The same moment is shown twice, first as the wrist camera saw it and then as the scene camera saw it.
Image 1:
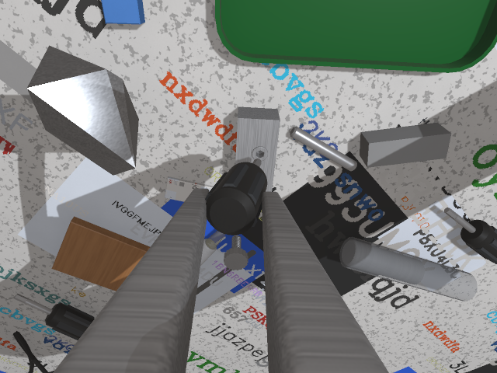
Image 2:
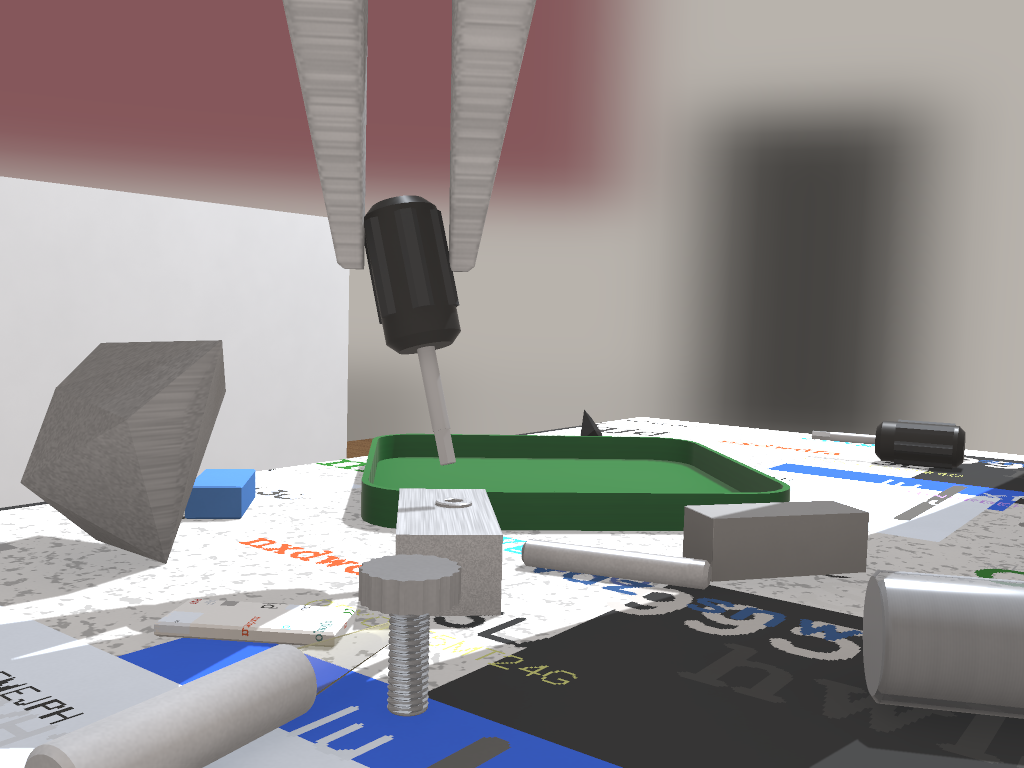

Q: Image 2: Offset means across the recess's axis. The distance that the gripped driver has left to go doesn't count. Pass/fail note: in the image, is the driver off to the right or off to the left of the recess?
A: Off to the left
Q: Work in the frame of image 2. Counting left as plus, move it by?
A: -1.8 mm
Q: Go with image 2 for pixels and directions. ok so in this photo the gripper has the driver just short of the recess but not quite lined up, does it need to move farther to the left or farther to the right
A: farther to the right
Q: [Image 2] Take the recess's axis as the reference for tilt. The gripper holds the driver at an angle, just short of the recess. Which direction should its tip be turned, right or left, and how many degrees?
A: Left, 12.3 degrees
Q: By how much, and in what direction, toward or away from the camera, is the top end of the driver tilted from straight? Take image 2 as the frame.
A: 10.5° away from the camera
